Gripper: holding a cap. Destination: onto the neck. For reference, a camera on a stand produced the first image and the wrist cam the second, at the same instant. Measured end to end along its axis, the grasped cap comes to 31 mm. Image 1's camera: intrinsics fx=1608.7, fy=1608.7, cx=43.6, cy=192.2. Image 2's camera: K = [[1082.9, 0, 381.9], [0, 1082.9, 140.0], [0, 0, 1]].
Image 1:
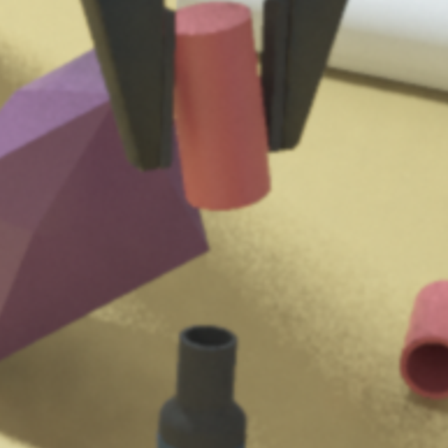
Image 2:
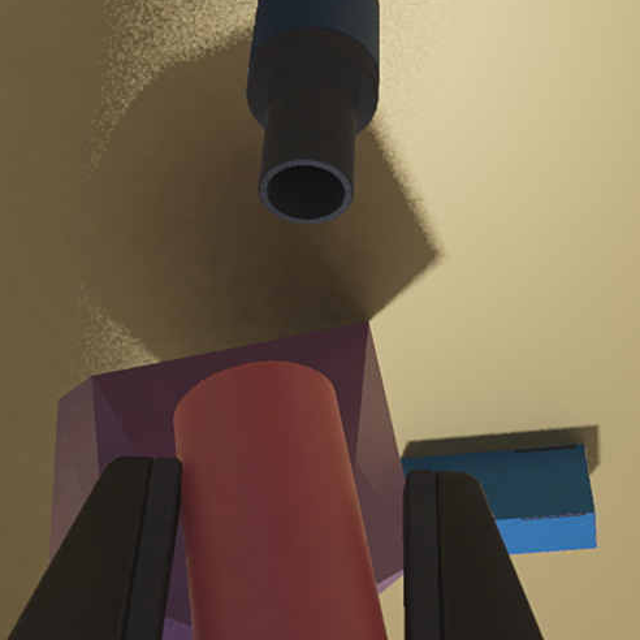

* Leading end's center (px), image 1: (229, 192)
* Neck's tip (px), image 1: (208, 336)
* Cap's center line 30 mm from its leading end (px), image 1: (207, 25)
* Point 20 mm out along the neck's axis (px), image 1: (215, 228)
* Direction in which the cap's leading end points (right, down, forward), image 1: [0.17, 0.89, 0.42]
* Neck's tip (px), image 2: (305, 193)
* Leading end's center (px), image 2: (255, 407)
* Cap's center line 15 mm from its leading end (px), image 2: (279, 567)
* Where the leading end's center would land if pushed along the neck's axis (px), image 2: (275, 200)
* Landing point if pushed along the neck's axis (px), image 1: (219, 330)
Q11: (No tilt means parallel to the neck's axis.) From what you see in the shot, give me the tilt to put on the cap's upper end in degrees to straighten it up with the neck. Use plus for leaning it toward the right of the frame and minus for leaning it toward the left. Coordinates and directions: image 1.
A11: 10°
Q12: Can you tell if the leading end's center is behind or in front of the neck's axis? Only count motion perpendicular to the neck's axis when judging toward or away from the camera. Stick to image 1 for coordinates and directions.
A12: Behind
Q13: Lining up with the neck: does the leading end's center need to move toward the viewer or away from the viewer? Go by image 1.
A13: Toward
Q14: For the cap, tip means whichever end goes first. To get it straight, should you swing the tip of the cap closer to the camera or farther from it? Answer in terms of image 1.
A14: closer
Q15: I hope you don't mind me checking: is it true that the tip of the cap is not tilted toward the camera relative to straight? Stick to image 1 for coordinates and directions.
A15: Yes
